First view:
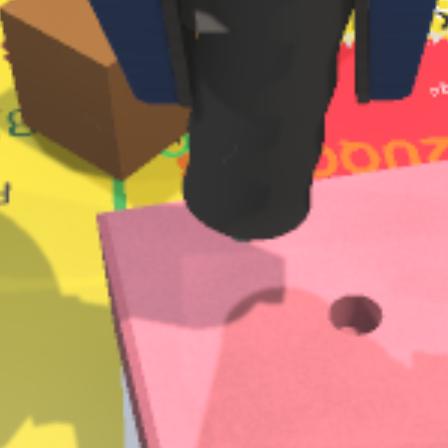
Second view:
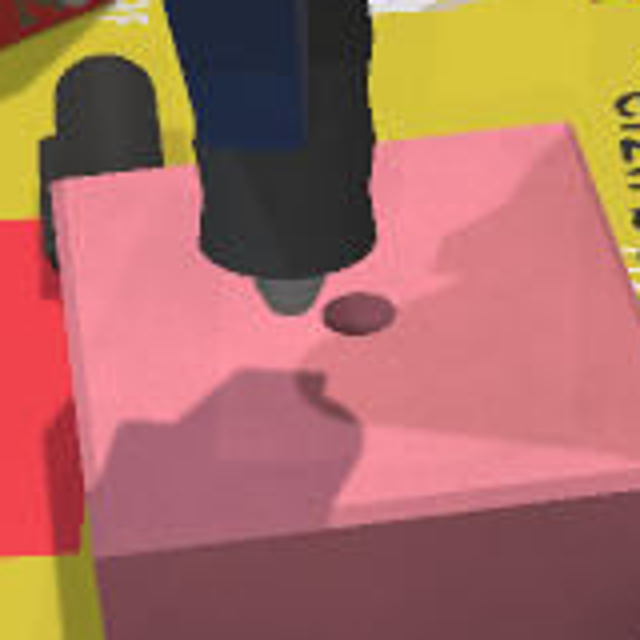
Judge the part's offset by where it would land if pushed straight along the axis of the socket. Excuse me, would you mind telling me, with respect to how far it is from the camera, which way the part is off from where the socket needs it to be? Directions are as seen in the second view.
Too near the camera

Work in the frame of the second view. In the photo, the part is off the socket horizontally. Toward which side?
The left side

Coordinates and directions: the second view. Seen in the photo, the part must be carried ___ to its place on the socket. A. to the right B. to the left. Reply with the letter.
A

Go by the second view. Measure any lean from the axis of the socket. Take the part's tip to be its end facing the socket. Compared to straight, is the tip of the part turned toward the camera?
Yes
